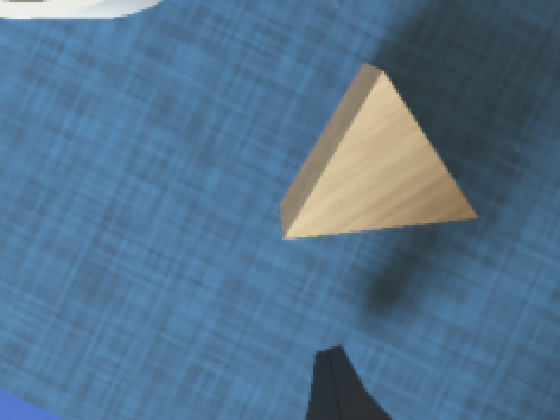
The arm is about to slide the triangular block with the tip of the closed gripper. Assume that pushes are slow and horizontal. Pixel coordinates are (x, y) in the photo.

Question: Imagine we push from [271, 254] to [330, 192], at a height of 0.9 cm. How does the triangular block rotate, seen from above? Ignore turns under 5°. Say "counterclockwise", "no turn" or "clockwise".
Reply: clockwise
